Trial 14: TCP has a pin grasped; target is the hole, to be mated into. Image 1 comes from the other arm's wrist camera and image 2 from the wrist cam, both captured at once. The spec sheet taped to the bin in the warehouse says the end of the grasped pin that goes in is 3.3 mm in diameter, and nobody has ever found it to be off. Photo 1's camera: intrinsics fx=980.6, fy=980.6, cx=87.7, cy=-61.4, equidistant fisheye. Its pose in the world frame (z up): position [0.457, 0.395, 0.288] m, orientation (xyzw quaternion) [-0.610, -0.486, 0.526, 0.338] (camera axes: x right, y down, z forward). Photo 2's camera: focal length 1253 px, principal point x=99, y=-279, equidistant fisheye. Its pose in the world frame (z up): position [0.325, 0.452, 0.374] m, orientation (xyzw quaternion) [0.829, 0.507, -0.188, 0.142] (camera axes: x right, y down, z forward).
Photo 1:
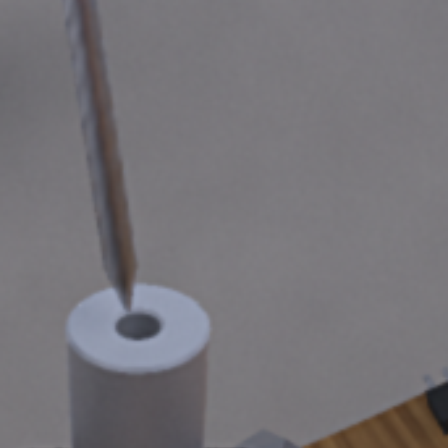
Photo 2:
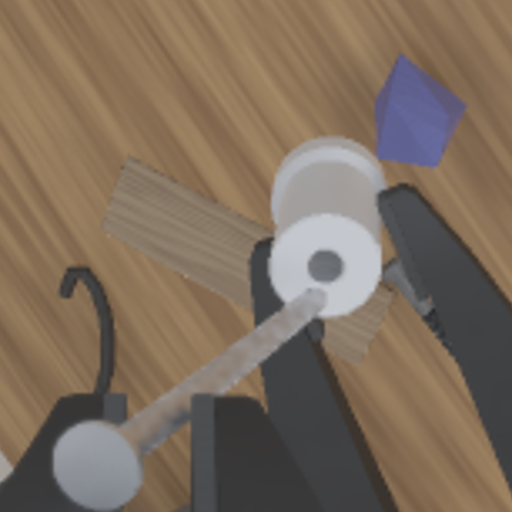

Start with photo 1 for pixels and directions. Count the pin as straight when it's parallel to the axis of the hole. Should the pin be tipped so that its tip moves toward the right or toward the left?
Its tip should move toward the left.

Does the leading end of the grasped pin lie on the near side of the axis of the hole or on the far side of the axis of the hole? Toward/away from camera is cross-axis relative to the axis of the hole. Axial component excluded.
near side

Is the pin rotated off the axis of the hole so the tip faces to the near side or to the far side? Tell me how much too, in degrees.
near side, 14.4°

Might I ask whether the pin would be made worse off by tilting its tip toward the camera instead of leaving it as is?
Yes

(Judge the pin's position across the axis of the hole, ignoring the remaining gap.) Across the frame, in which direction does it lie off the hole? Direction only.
left
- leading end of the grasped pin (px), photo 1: x=128, y=312
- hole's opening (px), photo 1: x=137, y=323
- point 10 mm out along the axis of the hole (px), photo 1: x=137, y=243
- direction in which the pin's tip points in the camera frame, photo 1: [0.15, 0.99, 0.01]
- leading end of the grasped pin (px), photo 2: x=323, y=292
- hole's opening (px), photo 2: x=325, y=267
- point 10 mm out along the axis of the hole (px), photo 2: x=323, y=296
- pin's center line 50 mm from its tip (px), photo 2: x=191, y=397
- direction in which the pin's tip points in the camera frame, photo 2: [0.41, 0.22, 0.89]
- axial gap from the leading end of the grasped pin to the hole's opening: 3.1 mm
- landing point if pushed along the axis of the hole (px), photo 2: x=324, y=283
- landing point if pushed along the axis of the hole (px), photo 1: x=128, y=335

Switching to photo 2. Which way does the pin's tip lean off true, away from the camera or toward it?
Away
